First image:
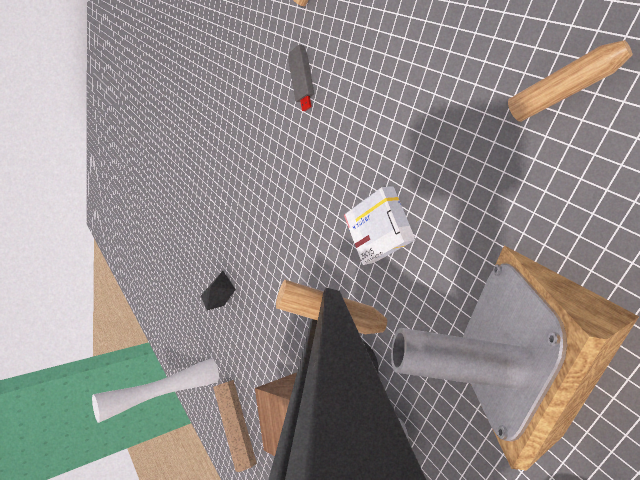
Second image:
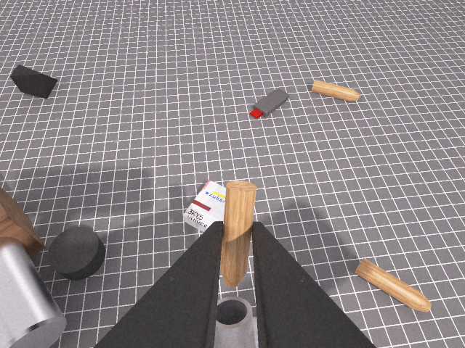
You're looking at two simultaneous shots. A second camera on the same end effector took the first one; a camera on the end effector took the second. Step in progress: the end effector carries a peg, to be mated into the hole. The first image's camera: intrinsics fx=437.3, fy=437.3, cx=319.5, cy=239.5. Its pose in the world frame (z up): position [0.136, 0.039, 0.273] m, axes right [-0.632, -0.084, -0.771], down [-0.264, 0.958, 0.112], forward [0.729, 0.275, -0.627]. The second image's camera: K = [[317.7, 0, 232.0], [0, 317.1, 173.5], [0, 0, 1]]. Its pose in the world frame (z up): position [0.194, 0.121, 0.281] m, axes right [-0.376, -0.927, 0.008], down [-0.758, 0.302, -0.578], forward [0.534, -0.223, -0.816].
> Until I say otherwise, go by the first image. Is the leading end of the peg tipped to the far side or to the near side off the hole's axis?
far side
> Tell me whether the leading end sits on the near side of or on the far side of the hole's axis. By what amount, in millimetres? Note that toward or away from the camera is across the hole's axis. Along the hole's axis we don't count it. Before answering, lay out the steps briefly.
The first image: leading end at (383, 324), hole at (398, 349)
The second image: leading end at (232, 282), hole at (230, 311)
Let g be the gap along the axis, d the offset away from the first image's camera, and s the offset downward in the first image
s ≈ -7.6 mm
In the first image it looks 6.0 mm out along the axis: 0.94 g + 0.33 d + 0.01 s = 6.0
In the second image it looks 1.9 mm across the axis (right is positive): -0.63 d - 0.78 s = 1.9
Solving: g = 4.2 mm, d = 6.4 mm
Answer: 6.4 mm to the far side
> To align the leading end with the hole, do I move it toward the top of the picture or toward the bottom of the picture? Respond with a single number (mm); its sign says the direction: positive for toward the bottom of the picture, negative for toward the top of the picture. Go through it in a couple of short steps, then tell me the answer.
Leading end at (383, 324), hole at (398, 349)
Gap along the axis ≈ 4.2 mm
Pushed straight in, it lands at (395, 326)
Its miss has a component of 22.5 px toward the top of the picture
Scale that way ≈ 2.97 px/mm
Offset = 22.5 / 2.97 = 7.6 mm
Answer: 7.6
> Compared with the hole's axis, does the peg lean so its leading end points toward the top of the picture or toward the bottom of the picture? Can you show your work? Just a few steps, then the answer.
Leading end at (383, 324)
30 mm back along its center line: (303, 300)
If it were straight, that would be at (299, 311)
The difference has a component of 11.0 px toward the top of the picture
At about 2.99 px/mm, that's 11.0 / 2.99 = 3.7 mm
Its back end leans asin(3.7 / 30) = 7° that way, so its leading end points toward the bottom of the picture
Answer: down
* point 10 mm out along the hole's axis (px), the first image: (369, 345)
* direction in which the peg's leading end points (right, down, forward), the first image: [0.92, 0.31, 0.23]
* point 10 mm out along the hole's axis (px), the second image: (227, 287)
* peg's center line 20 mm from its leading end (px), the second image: (236, 234)
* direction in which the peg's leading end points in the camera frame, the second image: [-0.08, 0.94, 0.34]
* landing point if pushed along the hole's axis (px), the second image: (233, 291)
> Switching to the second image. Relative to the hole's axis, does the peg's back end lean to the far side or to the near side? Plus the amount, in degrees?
1° to the near side
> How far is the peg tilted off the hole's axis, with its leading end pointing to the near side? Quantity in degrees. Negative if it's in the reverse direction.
-1
